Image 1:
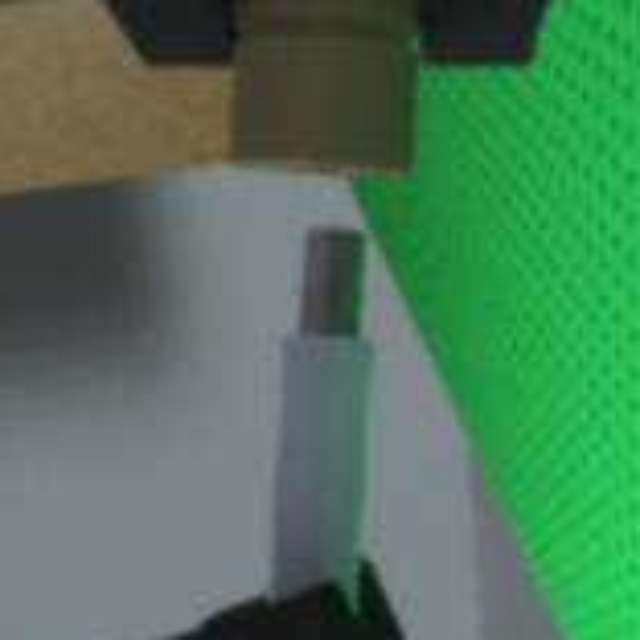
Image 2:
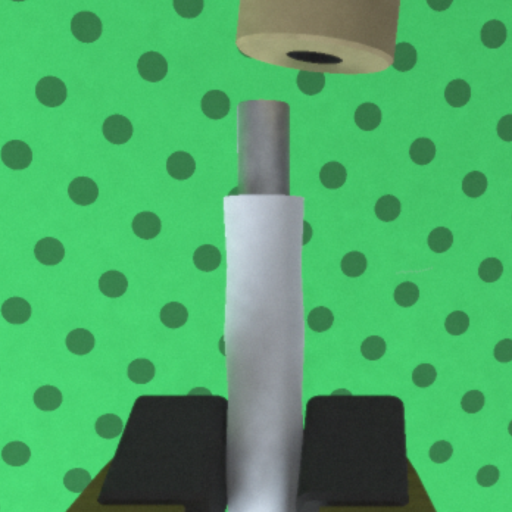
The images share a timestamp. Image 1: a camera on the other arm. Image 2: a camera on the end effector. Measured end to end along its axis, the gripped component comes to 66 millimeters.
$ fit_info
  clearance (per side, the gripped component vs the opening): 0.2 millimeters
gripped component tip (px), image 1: x=336, y=231
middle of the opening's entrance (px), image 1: x=320, y=171
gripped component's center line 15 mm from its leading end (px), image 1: x=324, y=414
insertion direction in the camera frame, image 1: [0.04, -0.99, 0.14]
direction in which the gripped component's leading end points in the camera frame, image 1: [0.06, -0.97, 0.25]
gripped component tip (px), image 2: x=263, y=104
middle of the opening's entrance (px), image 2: x=314, y=57
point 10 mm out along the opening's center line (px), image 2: x=302, y=166
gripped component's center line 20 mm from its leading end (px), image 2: x=264, y=317
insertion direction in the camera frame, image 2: [0.11, -0.99, -0.05]
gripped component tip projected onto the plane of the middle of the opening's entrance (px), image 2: x=268, y=54
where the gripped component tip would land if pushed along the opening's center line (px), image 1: x=339, y=175
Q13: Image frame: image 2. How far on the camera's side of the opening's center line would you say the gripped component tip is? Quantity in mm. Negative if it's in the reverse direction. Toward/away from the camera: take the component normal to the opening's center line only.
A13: -1.3
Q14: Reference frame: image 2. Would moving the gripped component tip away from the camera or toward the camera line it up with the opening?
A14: toward
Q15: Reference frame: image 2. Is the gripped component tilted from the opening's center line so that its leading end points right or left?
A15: left
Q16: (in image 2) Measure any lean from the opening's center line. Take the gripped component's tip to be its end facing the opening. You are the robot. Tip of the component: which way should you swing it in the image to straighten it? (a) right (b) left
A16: a
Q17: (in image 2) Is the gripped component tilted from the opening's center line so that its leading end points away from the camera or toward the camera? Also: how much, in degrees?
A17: 1 degree away
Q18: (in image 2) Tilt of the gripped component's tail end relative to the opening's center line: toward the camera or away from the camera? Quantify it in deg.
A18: 1 degree toward
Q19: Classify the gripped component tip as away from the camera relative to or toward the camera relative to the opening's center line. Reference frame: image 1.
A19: away
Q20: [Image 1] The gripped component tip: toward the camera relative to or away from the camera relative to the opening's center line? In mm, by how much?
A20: 4.2 mm away
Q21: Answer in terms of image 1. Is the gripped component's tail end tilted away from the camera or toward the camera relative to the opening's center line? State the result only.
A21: toward
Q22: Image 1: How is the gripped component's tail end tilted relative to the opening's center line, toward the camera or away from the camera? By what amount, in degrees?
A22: 6 degrees toward
